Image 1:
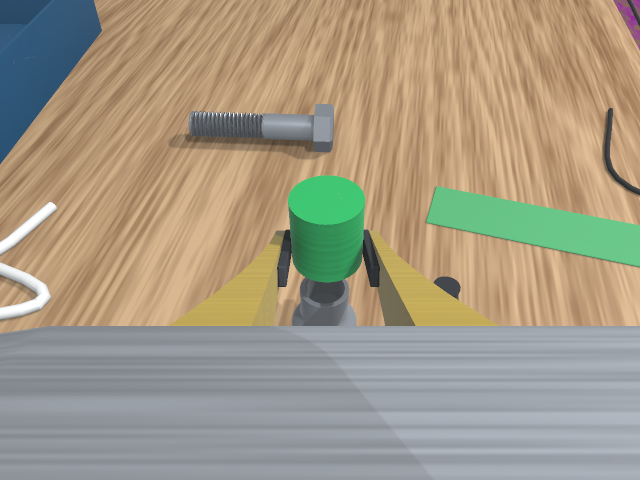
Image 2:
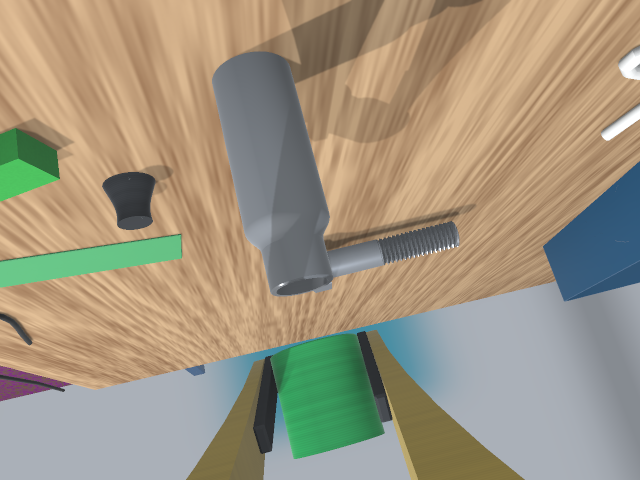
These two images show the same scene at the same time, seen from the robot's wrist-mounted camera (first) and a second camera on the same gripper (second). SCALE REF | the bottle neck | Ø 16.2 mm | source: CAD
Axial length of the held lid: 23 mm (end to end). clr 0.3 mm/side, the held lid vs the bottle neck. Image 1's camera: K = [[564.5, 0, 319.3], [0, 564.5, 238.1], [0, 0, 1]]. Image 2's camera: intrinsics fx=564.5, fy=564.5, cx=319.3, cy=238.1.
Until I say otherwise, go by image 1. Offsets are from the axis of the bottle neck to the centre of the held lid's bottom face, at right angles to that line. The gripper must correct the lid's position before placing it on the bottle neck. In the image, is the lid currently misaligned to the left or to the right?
To the right

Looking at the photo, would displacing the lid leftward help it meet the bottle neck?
Yes

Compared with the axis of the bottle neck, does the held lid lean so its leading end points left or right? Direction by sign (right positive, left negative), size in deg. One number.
+1

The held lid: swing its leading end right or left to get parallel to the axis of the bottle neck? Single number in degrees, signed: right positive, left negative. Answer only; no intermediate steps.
-1

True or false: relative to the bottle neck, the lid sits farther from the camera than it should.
False

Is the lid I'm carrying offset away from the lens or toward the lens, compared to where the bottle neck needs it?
It's offset toward the lens.
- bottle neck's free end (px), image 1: [324, 287]
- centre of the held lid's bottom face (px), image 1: [327, 256]
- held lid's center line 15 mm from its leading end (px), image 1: [326, 220]
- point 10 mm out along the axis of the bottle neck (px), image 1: [324, 266]
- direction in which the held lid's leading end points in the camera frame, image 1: [0.02, 0.72, 0.69]
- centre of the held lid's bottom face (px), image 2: [313, 346]
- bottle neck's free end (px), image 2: [302, 286]
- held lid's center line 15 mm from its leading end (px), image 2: [330, 409]
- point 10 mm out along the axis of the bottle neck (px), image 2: [311, 325]
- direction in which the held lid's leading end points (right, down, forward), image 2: [-0.26, -0.92, 0.30]
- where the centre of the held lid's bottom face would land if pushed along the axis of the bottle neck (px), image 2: [299, 286]
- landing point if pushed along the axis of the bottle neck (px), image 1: [326, 289]
